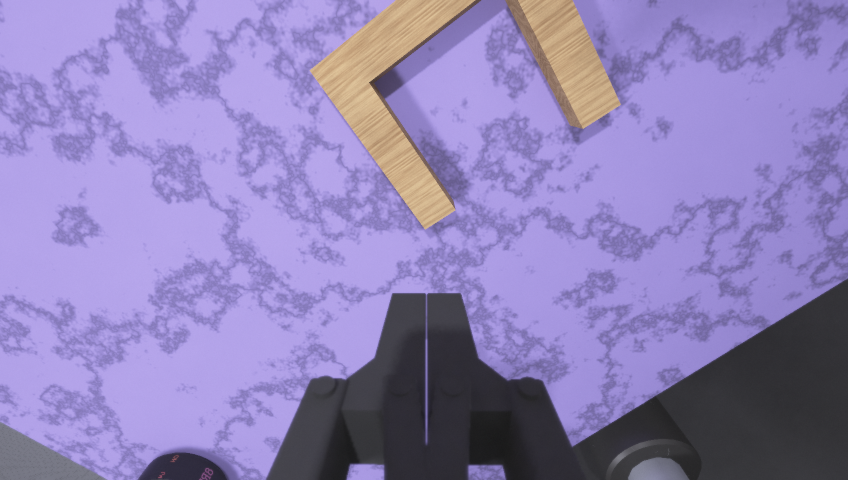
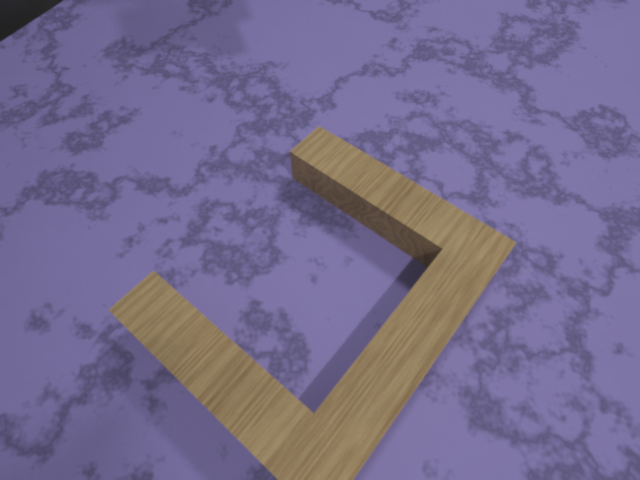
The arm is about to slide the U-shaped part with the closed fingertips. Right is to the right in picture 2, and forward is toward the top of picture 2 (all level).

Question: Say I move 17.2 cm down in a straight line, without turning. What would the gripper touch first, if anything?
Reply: The U-shaped part
